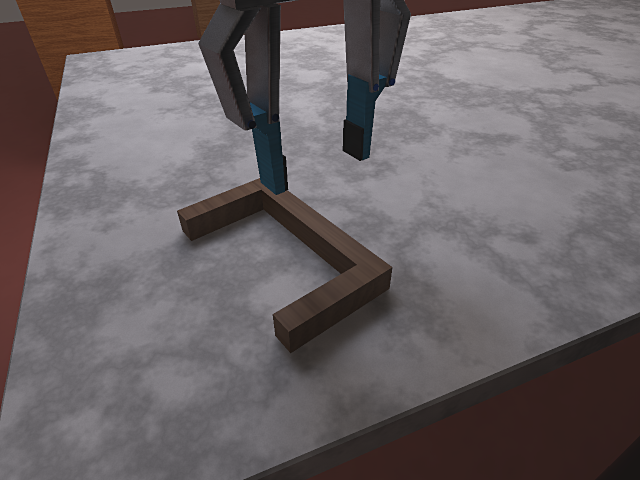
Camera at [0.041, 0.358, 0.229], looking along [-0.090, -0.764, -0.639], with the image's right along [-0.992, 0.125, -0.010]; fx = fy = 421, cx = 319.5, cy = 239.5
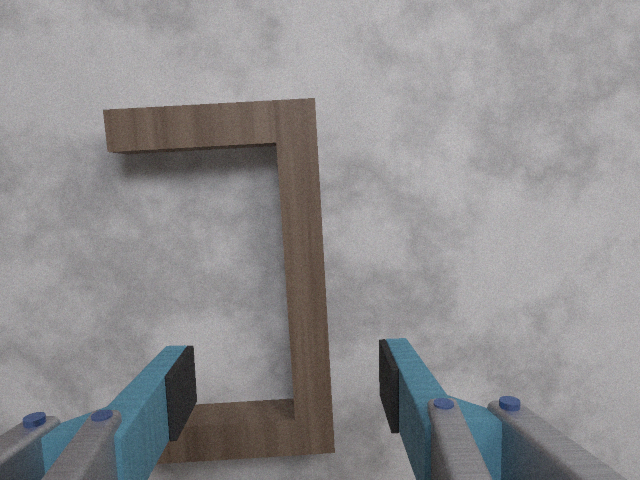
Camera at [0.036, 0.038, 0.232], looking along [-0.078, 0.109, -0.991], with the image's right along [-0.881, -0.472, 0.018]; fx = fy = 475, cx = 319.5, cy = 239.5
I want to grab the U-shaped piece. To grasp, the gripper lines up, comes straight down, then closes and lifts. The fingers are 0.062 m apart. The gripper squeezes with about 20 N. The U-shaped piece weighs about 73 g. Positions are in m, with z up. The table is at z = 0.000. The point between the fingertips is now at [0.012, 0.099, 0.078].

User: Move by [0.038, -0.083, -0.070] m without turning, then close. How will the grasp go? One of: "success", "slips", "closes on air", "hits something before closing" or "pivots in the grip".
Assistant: hits something before closing
